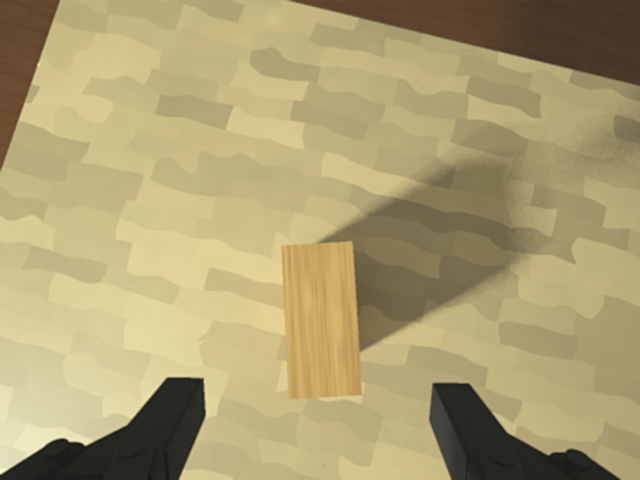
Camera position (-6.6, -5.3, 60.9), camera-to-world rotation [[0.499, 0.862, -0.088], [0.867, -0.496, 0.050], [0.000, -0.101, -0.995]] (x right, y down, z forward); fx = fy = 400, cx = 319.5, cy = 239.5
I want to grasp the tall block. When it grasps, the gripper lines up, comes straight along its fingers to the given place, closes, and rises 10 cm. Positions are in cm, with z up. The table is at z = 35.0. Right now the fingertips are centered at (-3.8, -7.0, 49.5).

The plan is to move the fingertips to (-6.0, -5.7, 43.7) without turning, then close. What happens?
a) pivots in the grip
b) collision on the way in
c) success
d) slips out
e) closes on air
e
